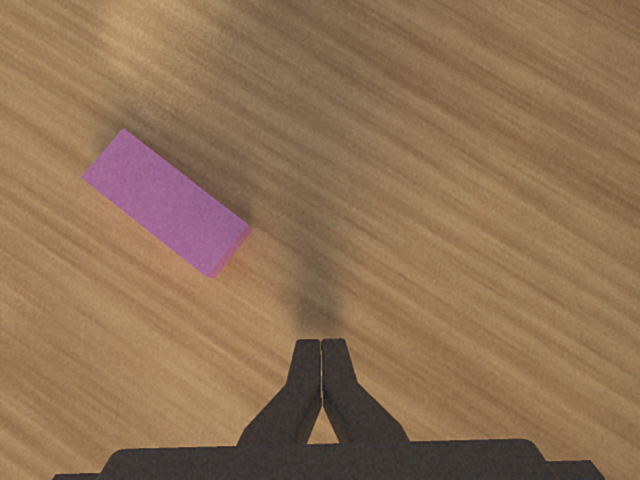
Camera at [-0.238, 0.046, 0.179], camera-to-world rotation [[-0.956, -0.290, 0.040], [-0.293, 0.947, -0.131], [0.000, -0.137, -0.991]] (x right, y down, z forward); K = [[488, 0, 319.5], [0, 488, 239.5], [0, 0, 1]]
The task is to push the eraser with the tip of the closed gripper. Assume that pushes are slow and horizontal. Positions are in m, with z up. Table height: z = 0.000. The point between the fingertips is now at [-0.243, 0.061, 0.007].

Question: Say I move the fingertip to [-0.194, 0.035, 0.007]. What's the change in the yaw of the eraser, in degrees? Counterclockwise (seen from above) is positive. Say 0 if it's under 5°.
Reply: 0

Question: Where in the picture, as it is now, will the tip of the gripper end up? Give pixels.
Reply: [211, 240]
